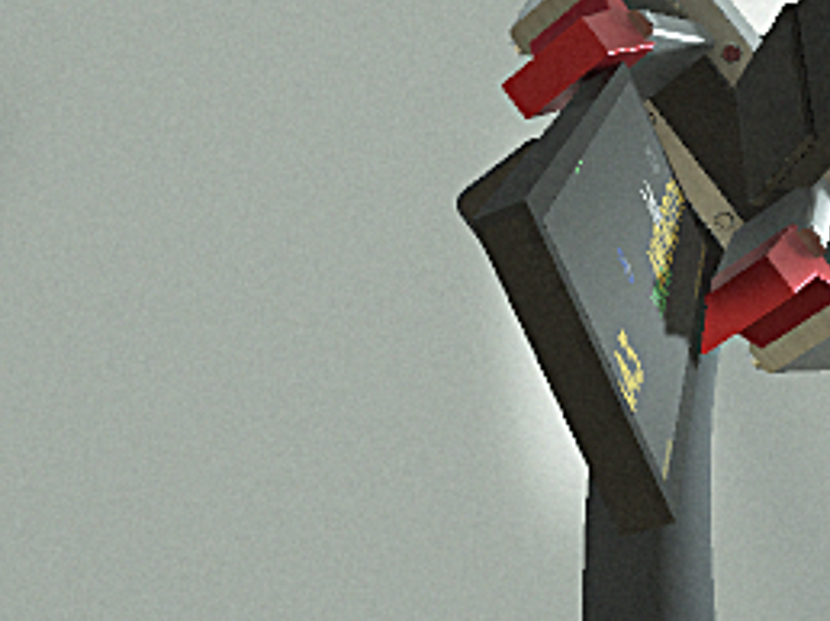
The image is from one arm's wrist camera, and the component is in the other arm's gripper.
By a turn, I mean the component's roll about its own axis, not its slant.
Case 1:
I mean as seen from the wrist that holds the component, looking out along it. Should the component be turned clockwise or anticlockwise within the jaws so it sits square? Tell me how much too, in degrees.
15.4° clockwise

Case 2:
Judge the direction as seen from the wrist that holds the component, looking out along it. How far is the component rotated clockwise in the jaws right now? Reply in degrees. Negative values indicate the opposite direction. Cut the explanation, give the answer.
-15.4

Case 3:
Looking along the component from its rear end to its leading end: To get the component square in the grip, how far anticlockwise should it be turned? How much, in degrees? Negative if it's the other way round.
-15.4
